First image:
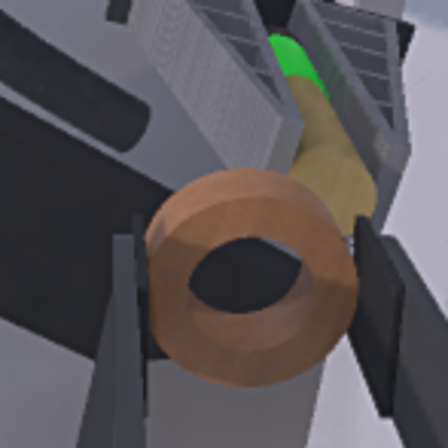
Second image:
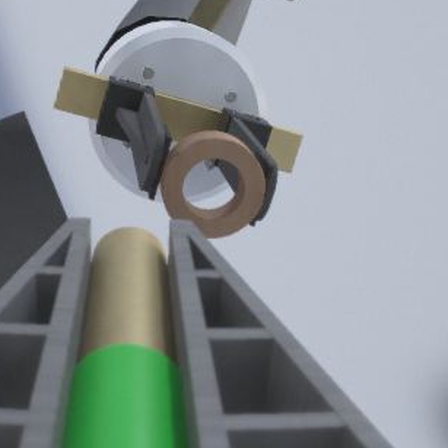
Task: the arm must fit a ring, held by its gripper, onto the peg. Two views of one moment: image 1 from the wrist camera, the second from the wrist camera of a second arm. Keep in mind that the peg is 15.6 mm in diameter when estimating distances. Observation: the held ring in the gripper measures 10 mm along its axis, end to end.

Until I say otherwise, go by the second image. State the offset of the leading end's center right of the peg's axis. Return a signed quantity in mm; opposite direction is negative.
22.1
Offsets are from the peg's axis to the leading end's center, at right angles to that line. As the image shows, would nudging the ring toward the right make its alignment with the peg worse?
Yes
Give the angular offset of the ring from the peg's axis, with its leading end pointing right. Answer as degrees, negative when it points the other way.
2
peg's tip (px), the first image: [331, 198]
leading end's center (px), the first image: [241, 260]
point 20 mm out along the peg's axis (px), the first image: [353, 247]
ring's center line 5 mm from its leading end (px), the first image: [246, 277]
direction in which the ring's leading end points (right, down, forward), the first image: [0.00, -0.32, 0.95]
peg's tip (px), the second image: [129, 261]
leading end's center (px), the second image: [214, 189]
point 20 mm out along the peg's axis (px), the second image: [130, 229]
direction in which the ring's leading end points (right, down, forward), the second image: [0.02, 0.21, -0.98]
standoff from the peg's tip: 43.4 mm
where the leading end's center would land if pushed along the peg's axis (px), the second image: [234, 248]
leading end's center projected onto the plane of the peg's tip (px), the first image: [218, 151]
